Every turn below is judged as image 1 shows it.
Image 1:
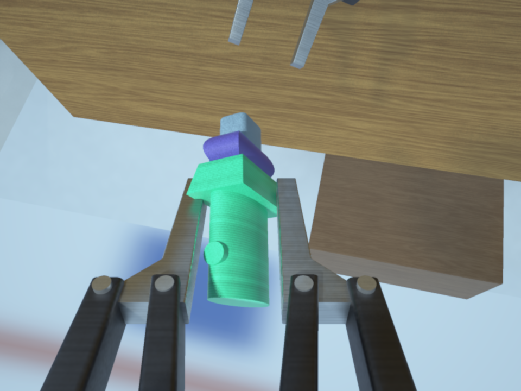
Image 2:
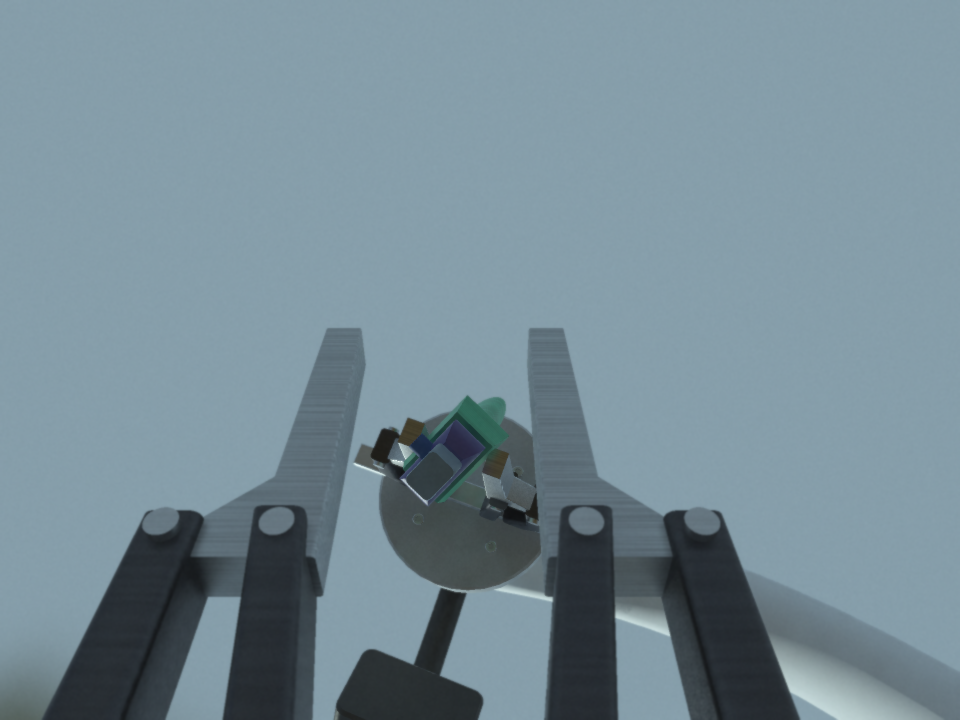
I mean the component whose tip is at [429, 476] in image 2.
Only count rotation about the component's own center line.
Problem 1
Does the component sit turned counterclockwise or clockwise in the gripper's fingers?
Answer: counterclockwise
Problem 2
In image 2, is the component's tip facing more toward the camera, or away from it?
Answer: toward
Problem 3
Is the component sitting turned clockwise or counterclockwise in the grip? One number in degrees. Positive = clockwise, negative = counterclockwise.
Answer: -26
